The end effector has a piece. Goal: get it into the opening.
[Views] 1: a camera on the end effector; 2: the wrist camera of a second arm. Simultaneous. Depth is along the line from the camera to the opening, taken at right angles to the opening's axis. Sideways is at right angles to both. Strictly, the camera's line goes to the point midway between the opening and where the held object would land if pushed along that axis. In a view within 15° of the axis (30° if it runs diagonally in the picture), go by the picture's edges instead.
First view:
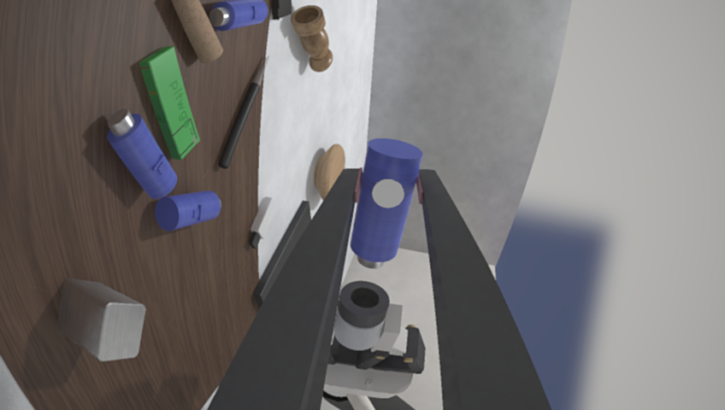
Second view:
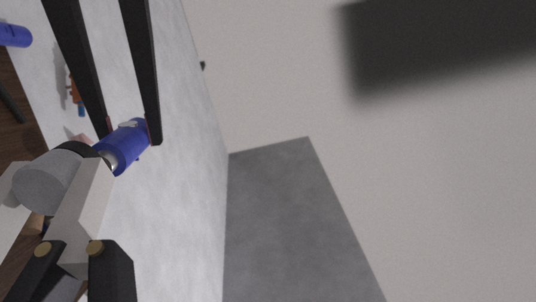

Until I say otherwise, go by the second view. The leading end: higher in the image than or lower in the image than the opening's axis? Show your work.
Leading end at (100, 166), opening at (79, 163)
Gap along the axis ≈ 13.9 mm
Pushed straight in, it lands at (83, 180)
Its miss has a component of 16.3 px toward the bottom of the picture
Scale that way ≈ 2.47 px/mm
Offset = 16.3 / 2.47 = 6.6 mm
=> Lower
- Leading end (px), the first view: (370, 259)
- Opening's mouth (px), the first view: (364, 297)
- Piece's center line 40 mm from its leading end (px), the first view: (390, 170)
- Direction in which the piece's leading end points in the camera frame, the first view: [-0.16, 0.86, 0.48]
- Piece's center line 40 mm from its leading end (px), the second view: (134, 136)
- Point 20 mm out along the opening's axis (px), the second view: (102, 145)
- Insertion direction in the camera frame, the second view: [0.00, 0.39, -0.92]
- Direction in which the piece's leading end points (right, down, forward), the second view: [-0.01, 0.39, -0.92]
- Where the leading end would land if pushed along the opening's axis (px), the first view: (365, 284)
